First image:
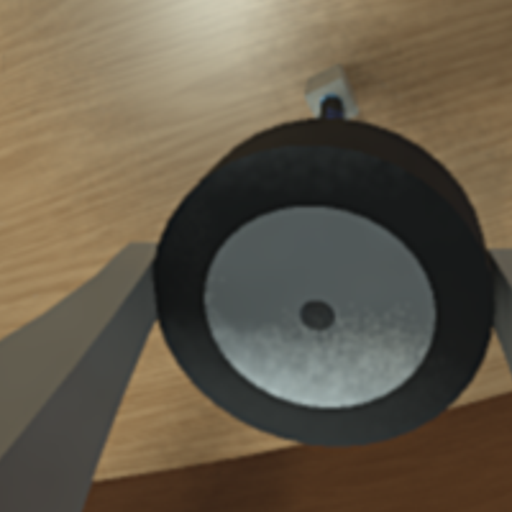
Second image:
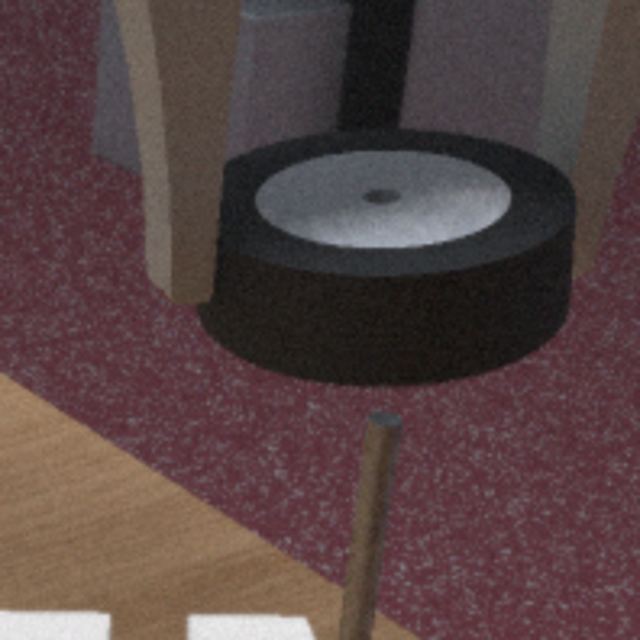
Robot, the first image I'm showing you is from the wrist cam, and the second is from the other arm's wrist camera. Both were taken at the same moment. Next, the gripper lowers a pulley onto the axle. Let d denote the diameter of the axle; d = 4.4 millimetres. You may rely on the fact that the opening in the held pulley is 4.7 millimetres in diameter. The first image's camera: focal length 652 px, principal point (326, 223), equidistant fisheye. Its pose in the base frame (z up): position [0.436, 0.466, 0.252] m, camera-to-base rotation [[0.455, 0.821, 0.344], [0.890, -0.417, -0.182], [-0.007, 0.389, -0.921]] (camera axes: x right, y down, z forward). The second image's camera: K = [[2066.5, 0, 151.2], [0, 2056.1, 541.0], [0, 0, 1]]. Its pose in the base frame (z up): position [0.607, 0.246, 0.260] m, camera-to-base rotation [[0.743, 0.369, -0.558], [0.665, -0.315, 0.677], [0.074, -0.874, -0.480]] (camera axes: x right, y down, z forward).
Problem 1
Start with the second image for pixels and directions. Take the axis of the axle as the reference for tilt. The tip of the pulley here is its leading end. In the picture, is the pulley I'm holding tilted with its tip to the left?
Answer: No

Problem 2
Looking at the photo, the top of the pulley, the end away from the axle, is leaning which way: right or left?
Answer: left
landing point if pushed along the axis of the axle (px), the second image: (367, 402)
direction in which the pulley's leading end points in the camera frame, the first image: [0.14, -0.39, 0.91]

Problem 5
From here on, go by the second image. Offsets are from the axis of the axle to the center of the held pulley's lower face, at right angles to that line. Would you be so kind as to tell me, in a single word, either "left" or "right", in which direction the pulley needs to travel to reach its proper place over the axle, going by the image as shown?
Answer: right
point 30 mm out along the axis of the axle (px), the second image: (418, 189)
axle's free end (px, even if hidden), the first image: (332, 256)
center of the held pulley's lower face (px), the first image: (332, 266)
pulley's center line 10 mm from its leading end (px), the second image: (382, 230)
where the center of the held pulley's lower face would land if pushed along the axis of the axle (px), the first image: (332, 230)
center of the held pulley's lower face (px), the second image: (381, 305)

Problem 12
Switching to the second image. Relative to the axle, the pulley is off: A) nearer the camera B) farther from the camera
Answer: B

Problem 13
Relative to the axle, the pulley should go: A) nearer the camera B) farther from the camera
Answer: A
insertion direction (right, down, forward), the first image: [0.01, -0.39, 0.92]

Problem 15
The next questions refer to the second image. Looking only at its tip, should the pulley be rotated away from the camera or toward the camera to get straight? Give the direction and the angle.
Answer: Toward the camera, 4°

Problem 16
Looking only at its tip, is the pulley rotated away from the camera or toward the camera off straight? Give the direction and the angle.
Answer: Away from the camera, 4°
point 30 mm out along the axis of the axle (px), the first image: (332, 356)
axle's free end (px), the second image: (385, 419)
